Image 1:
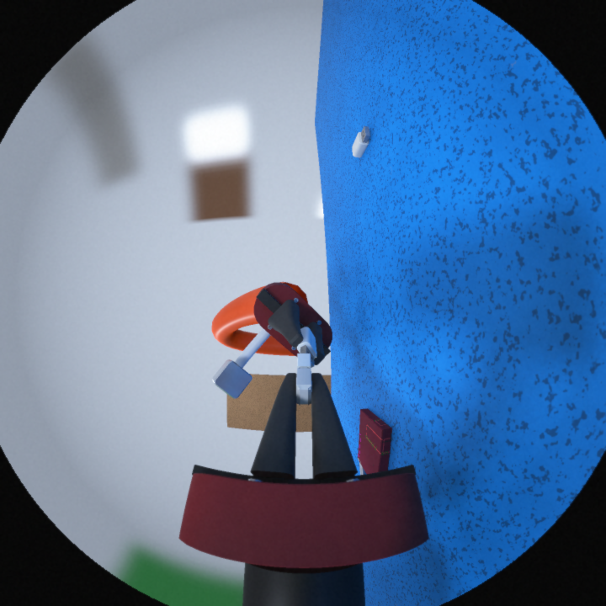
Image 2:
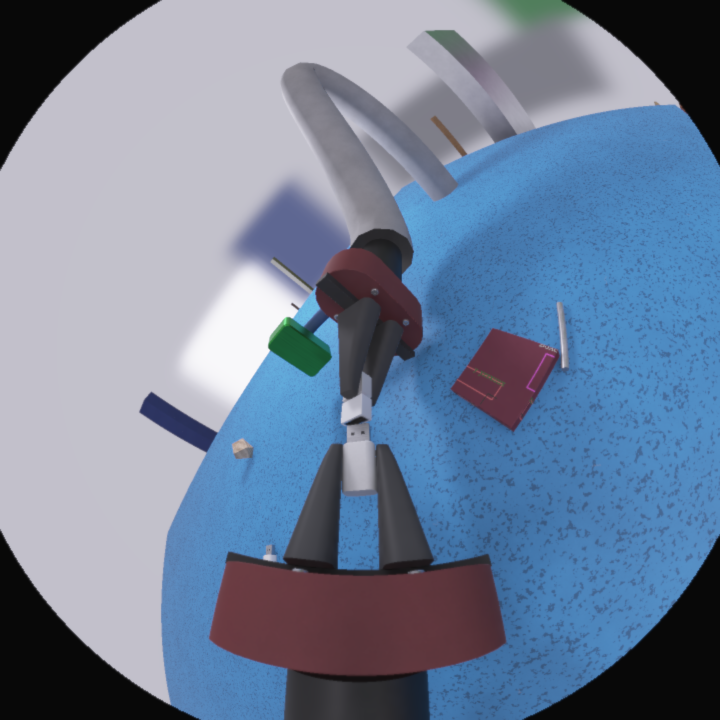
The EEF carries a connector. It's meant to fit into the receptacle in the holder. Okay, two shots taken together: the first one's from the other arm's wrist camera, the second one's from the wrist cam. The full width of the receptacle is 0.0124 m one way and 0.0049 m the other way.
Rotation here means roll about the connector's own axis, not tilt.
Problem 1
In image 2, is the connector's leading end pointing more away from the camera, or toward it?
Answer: away

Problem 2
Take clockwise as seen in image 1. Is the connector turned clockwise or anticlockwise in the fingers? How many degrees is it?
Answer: 14° clockwise
